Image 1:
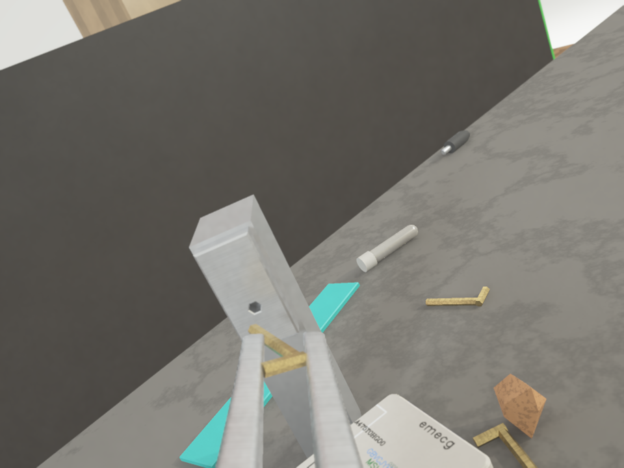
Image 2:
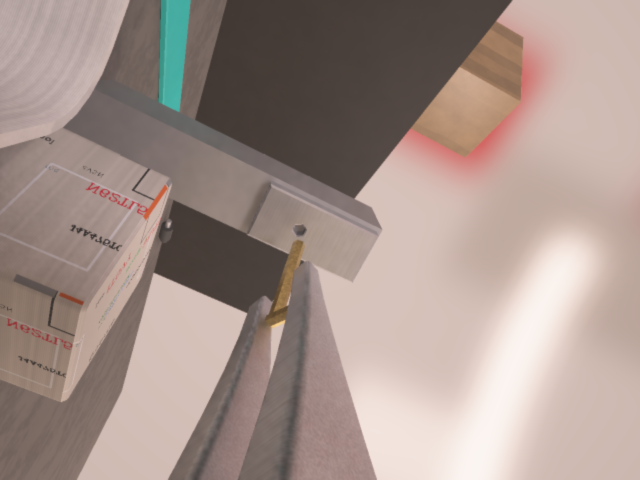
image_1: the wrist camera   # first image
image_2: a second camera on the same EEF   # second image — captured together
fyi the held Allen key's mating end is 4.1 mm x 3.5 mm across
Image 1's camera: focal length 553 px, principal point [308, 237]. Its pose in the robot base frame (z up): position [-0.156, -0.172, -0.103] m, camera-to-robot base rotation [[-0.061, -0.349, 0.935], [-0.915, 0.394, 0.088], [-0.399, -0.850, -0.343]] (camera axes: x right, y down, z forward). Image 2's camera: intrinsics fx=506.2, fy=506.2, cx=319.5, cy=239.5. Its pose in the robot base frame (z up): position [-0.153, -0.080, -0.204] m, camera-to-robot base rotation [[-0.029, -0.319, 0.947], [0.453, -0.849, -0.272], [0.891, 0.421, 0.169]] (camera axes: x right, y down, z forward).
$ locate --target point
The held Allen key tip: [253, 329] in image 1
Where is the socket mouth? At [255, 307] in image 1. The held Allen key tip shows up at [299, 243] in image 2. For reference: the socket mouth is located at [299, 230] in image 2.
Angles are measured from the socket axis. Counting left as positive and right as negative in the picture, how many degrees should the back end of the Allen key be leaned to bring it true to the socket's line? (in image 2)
-12°
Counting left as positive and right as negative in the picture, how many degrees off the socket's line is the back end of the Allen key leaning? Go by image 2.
12°
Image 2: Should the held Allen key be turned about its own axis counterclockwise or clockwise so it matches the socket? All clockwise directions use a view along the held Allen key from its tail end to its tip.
Counterclockwise
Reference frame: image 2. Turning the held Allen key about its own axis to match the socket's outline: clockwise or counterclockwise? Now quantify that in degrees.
23° counterclockwise
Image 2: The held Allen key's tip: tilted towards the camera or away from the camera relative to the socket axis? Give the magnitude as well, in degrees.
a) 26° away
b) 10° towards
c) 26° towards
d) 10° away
c
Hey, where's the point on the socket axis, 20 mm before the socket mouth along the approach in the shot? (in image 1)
[253, 337]
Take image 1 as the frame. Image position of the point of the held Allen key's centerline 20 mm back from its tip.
[280, 348]
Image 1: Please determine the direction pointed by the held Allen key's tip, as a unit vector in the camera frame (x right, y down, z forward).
[-0.49, -0.13, 0.86]
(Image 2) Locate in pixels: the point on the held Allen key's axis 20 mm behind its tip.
[284, 290]
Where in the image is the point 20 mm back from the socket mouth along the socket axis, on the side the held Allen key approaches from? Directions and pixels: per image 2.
[298, 249]
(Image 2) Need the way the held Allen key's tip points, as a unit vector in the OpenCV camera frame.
[0.19, -0.68, 0.71]
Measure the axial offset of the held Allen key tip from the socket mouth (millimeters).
14.6
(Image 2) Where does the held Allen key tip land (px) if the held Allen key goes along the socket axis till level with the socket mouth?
[299, 229]
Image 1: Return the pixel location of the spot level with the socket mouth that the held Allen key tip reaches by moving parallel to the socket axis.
[254, 308]
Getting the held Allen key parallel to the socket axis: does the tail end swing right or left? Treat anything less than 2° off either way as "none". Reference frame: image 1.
Left
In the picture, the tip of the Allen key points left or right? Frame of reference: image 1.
left
